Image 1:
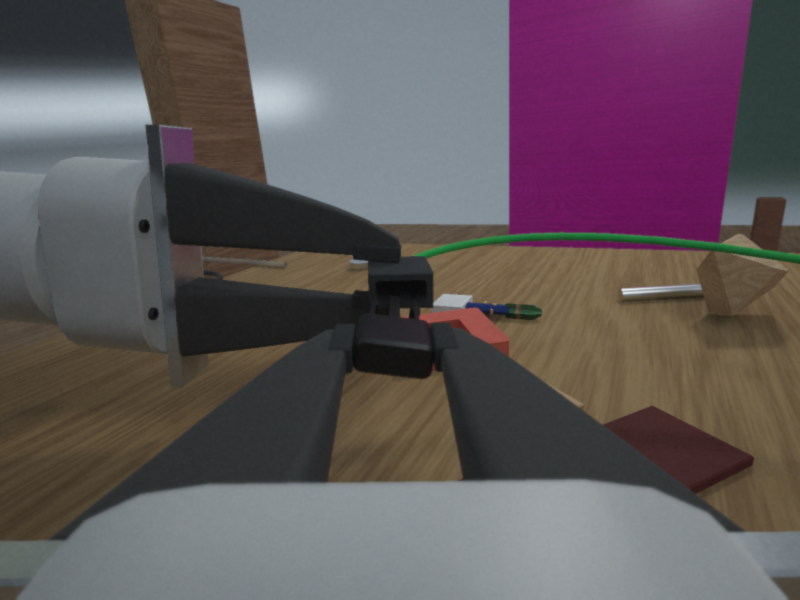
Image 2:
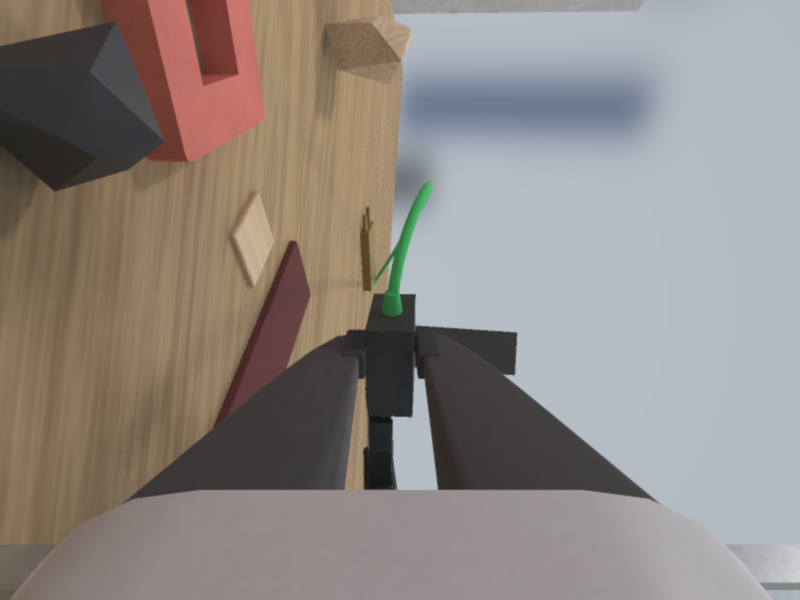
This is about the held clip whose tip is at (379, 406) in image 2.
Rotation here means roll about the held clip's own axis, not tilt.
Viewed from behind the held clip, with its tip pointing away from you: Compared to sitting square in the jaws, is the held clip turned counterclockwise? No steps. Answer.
No
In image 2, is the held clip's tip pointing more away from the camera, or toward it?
Toward
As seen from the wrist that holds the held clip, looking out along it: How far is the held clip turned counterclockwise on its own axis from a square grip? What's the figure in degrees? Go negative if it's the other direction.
-8
